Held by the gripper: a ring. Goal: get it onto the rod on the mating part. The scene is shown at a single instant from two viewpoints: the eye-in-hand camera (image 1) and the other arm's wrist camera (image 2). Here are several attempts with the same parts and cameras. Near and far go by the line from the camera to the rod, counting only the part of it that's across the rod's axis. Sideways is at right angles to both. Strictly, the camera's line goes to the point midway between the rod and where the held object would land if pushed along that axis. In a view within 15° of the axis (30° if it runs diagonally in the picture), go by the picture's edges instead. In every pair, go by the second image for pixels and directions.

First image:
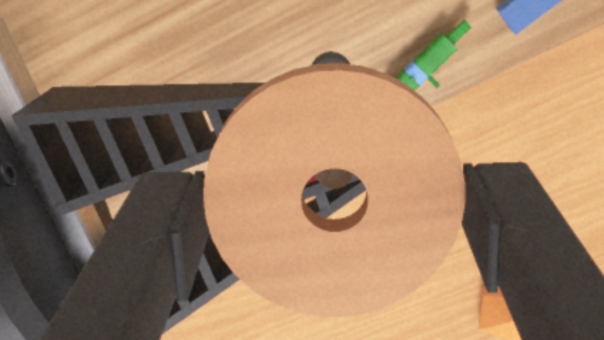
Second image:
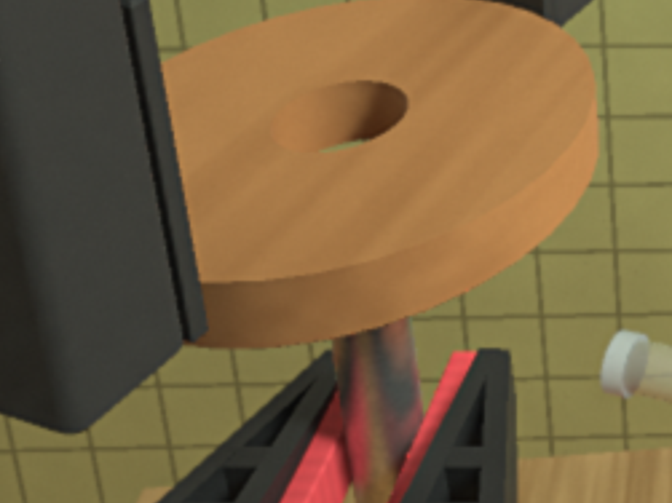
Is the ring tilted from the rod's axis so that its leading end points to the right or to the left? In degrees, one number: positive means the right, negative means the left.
0
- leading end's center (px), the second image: (348, 176)
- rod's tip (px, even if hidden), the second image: (364, 275)
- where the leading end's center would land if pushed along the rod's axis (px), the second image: (362, 275)

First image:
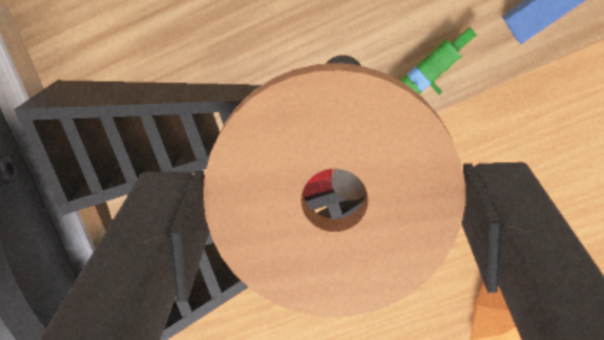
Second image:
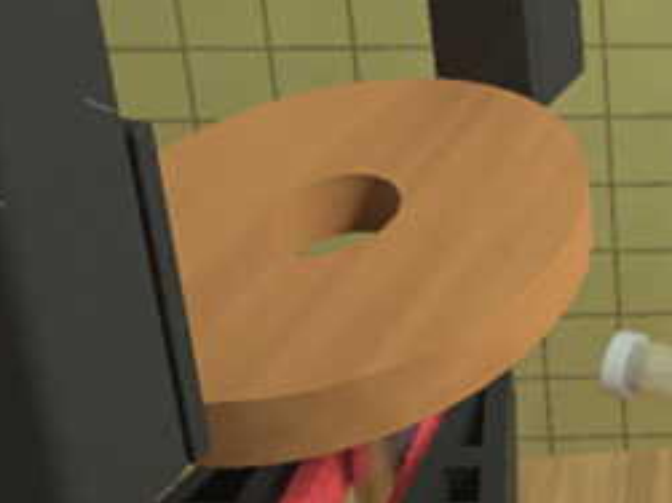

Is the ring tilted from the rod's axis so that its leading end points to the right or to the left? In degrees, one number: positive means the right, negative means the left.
0
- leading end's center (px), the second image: (341, 273)
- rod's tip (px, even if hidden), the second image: (364, 275)
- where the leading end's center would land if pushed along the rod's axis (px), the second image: (344, 298)

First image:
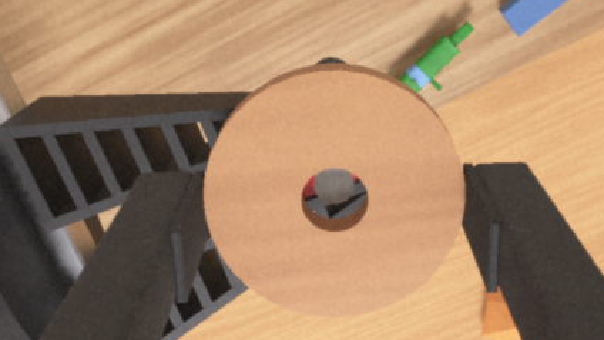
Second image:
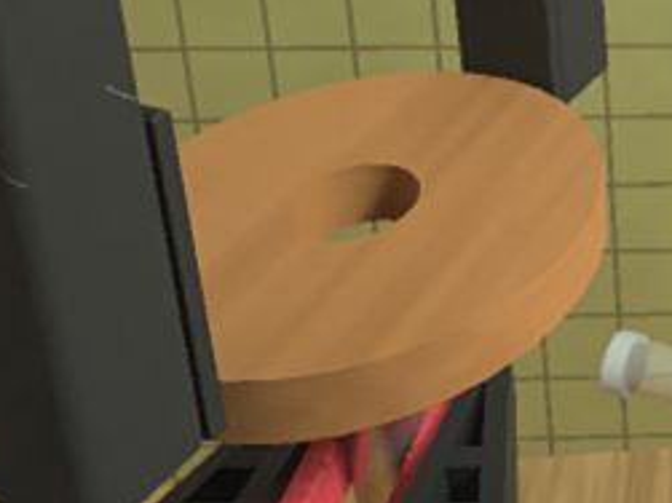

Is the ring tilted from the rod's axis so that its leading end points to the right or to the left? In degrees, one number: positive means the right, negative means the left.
0
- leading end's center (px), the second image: (362, 260)
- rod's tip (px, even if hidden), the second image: (364, 275)
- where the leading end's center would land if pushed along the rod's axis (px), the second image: (364, 275)

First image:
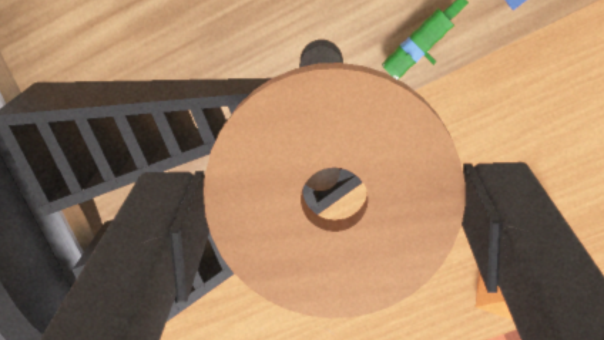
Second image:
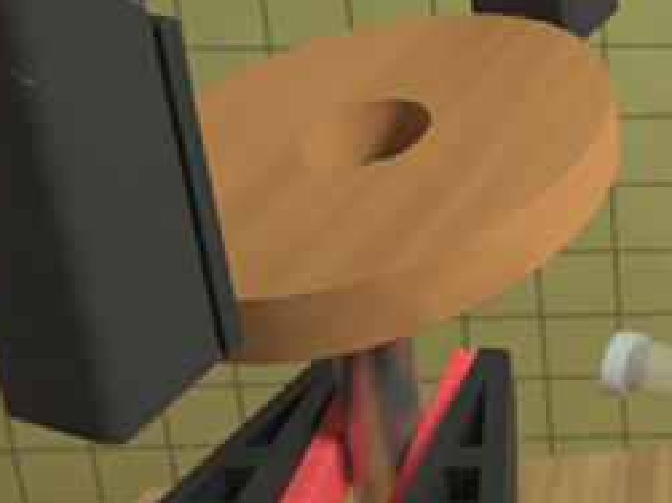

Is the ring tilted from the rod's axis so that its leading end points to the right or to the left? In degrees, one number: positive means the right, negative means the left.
4
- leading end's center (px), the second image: (378, 193)
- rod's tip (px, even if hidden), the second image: (364, 275)
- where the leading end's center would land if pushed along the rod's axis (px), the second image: (387, 259)
